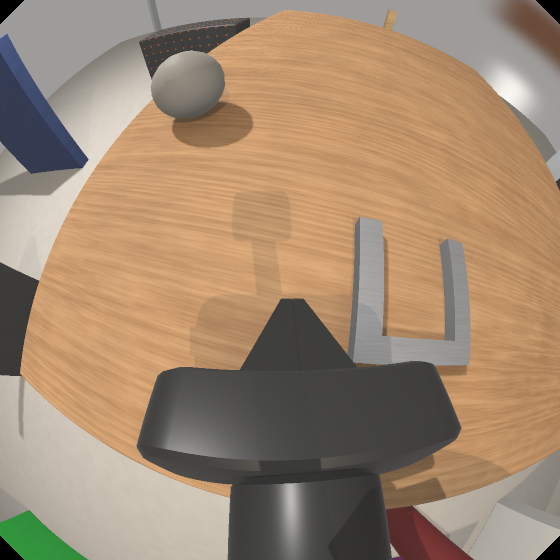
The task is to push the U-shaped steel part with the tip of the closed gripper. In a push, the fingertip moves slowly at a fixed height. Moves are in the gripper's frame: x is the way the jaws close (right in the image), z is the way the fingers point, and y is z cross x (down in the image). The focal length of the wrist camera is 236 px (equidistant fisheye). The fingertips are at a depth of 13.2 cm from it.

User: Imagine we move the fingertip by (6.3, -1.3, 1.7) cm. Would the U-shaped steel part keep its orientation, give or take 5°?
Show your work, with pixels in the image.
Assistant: The push goes from (291, 301) to (389, 266).
In the image, it goes mostly right.
The center of mass is at (418, 308).
The push's line passes above the center of mass.
Pushing right, above the center of mass, turns it clockwise.
Answer: No.

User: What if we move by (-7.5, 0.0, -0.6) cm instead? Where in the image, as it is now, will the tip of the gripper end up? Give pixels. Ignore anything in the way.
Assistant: (162, 306)

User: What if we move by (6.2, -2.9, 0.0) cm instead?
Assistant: (406, 259)
